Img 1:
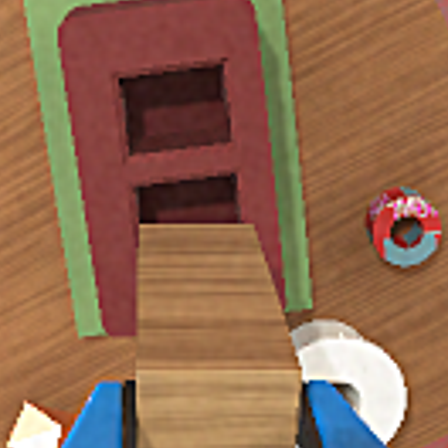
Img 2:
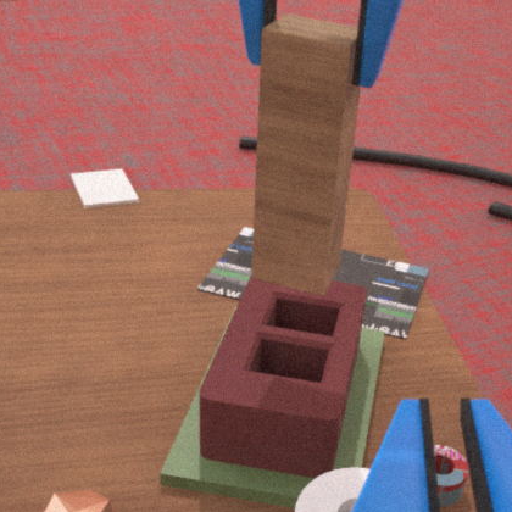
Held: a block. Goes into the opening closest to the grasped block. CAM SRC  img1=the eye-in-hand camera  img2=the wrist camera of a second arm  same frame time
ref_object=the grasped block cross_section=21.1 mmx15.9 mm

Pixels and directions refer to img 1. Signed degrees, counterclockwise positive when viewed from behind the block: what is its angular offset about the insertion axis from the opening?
-7
